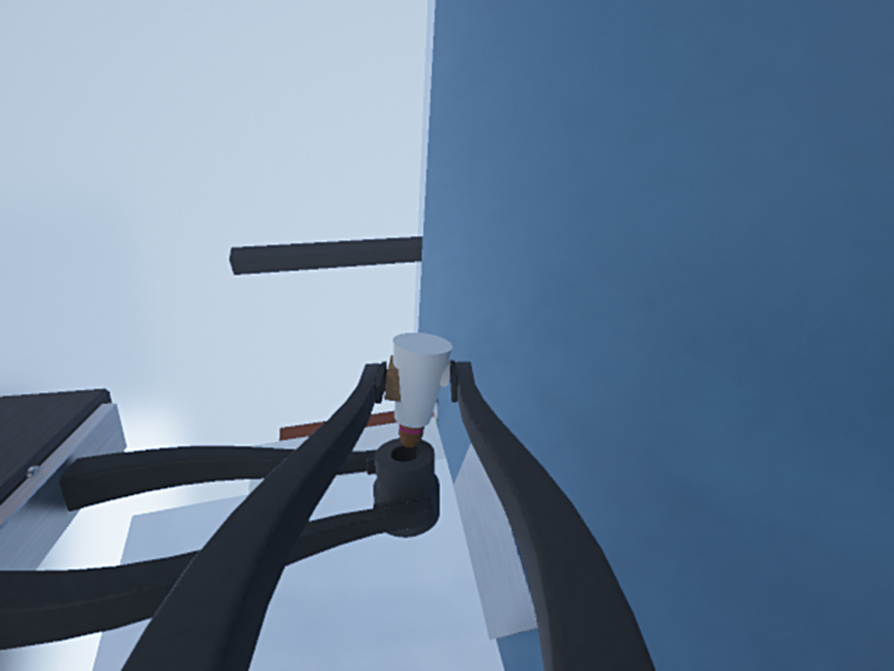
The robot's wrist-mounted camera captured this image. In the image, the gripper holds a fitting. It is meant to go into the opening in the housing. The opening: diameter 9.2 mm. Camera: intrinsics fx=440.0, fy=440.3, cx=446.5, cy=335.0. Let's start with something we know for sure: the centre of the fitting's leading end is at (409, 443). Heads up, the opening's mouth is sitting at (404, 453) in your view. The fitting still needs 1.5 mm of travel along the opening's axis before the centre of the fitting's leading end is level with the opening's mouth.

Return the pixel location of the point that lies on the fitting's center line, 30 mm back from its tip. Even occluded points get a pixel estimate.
(419, 364)
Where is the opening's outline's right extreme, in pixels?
(418, 452)
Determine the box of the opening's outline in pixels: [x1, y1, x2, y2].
[391, 445, 418, 461]
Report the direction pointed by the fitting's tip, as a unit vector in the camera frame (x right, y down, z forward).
[-0.14, 0.94, 0.32]
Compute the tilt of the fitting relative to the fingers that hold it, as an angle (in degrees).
90°
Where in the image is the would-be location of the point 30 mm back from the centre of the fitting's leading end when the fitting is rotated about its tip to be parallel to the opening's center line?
(406, 363)
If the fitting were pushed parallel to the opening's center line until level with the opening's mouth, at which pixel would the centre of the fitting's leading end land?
(409, 447)
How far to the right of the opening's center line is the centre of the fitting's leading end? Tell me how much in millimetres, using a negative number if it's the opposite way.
+1.7
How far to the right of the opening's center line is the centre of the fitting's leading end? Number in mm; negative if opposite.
+1.7
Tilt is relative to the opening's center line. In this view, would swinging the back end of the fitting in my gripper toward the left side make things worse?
No
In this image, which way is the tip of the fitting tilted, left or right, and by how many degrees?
Left, 9 degrees
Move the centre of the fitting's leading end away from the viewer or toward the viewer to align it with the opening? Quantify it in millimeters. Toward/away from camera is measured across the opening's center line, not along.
toward, 3.5 mm
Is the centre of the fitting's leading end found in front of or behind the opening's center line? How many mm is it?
behind, 3.5 mm
